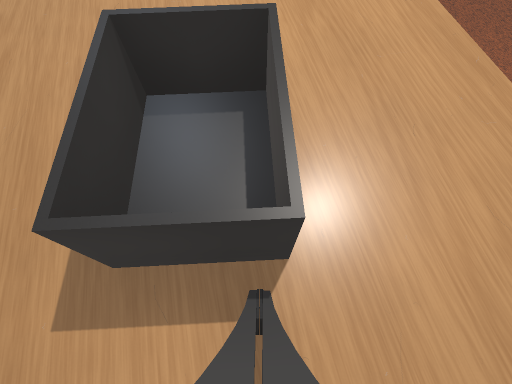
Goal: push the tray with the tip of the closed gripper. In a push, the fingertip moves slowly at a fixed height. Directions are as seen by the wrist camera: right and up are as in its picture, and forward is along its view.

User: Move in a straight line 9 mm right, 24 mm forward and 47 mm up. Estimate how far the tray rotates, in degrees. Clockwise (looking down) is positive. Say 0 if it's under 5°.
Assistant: -21
